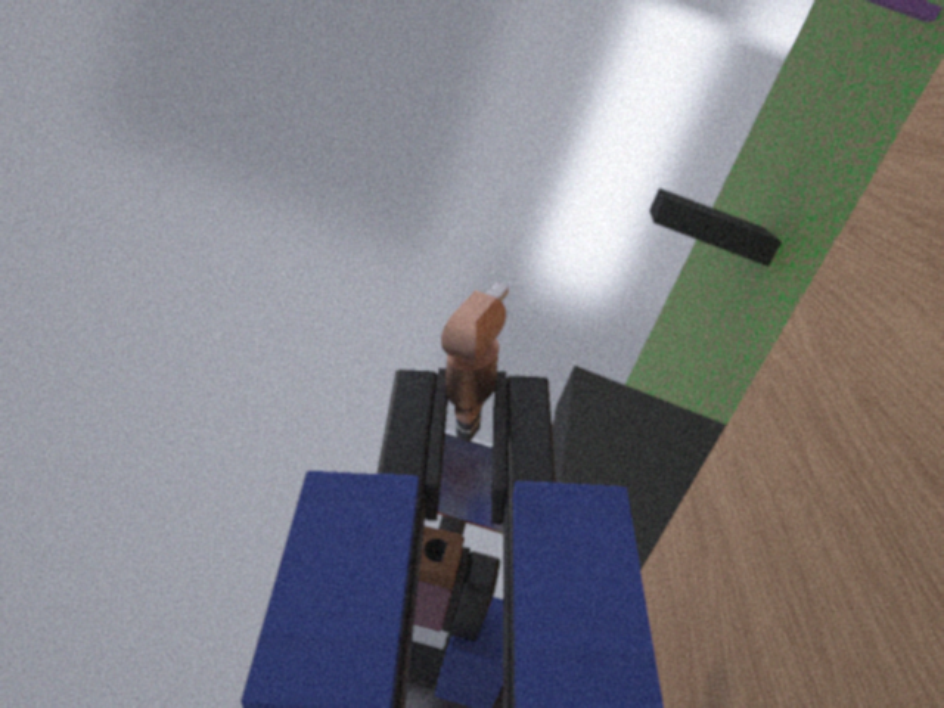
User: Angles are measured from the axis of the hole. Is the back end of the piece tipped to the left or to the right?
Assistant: left

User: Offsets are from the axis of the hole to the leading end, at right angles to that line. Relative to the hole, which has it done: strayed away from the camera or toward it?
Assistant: away

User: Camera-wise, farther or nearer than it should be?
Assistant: Farther

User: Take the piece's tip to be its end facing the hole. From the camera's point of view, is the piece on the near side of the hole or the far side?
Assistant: The far side.

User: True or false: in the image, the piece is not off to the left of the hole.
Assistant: True

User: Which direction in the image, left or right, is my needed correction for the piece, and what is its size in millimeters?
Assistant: Left, 1.5 mm

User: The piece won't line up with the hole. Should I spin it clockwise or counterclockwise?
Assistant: Spin it 17° counterclockwise.
